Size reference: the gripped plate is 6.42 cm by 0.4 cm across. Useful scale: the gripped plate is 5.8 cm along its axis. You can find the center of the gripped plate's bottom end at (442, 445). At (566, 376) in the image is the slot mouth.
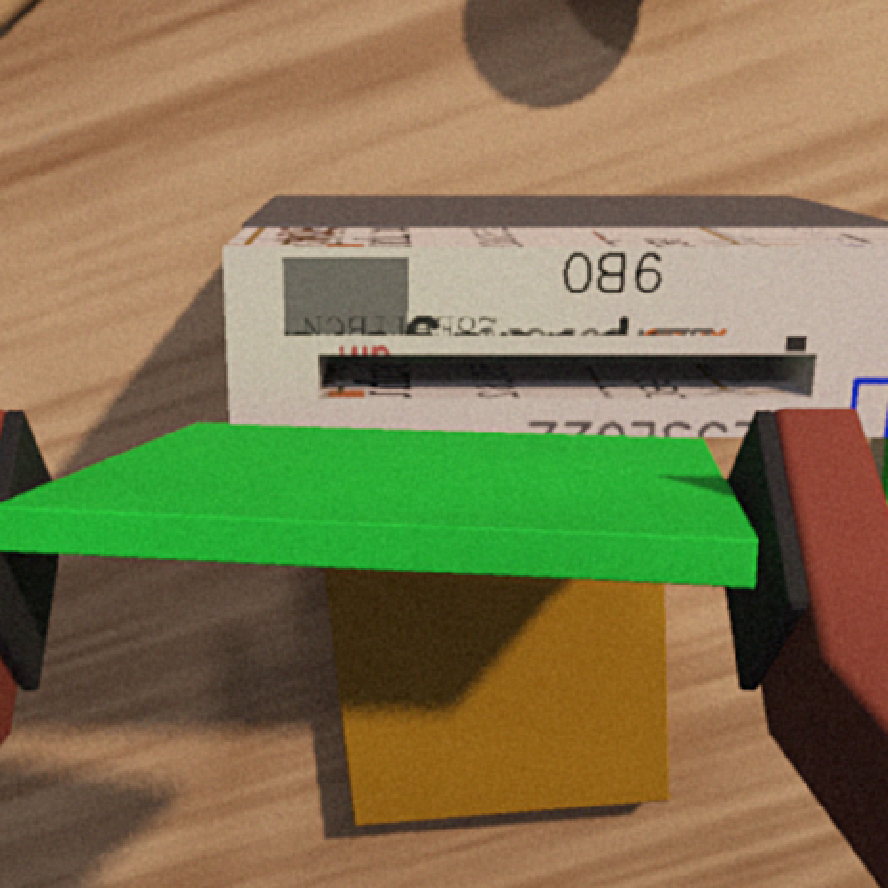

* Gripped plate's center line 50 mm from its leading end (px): (373, 525)
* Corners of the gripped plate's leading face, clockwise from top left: (198, 422), (703, 437), (701, 470), (198, 452)
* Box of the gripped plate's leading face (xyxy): [198, 422, 703, 470]
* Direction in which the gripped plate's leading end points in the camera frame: [0.16, -0.20, 0.97]
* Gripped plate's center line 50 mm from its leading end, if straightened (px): (464, 589)
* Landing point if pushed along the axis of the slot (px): (439, 424)

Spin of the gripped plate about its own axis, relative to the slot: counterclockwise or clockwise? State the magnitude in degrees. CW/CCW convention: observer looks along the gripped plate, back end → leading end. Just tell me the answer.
0°

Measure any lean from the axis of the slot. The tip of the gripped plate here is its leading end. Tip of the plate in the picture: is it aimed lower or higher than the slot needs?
lower

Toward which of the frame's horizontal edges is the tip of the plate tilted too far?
Toward the bottom edge

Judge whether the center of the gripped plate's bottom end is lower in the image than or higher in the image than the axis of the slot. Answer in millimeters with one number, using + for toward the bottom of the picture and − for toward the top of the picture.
6.7

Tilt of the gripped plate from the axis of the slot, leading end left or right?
Right

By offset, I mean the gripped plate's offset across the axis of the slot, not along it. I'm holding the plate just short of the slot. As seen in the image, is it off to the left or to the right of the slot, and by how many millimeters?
To the left, 16.9 mm

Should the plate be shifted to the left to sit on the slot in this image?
No
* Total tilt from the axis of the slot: 11°
